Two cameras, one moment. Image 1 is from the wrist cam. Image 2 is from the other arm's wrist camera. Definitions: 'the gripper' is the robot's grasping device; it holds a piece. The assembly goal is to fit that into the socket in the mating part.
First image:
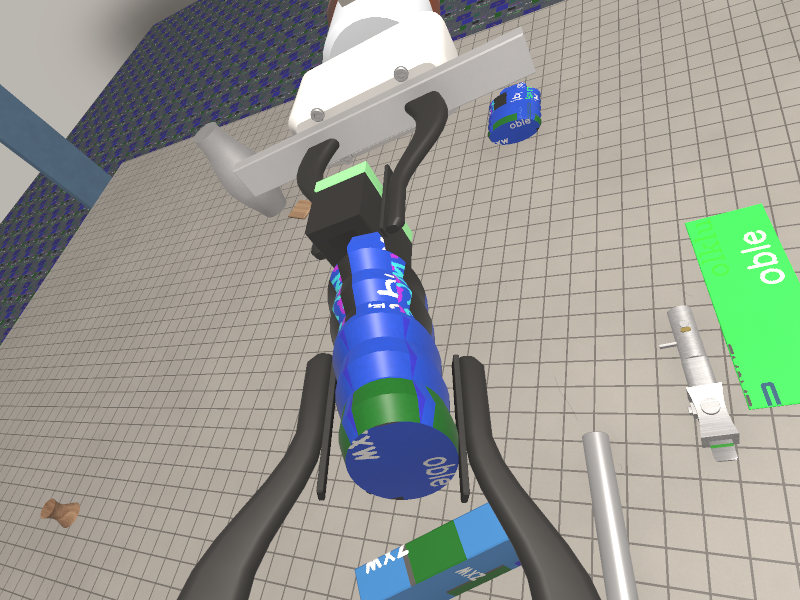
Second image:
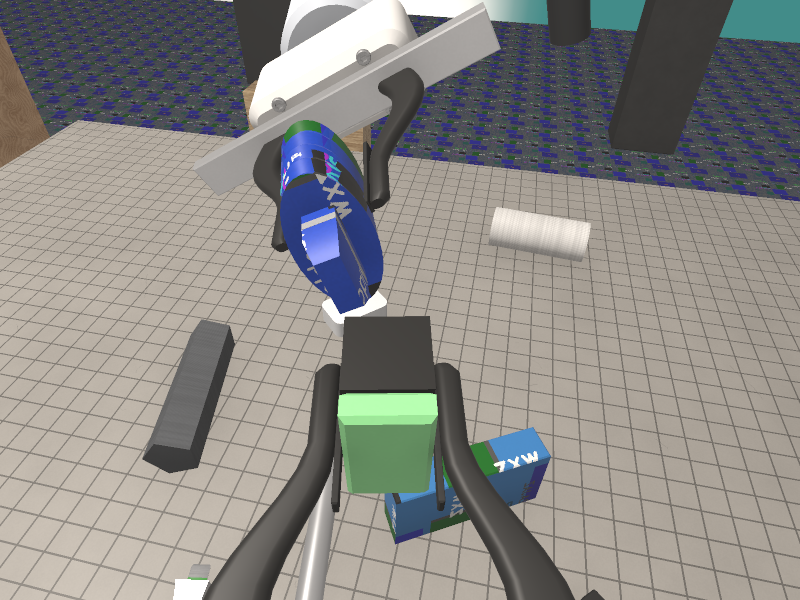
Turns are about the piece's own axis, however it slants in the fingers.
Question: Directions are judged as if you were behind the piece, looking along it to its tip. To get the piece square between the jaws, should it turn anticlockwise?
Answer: No
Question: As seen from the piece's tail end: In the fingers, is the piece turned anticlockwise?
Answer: Yes
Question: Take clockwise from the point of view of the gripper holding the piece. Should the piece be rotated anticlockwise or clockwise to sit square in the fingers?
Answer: Clockwise
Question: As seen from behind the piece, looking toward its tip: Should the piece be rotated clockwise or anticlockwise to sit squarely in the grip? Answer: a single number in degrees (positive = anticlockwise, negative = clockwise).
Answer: -10
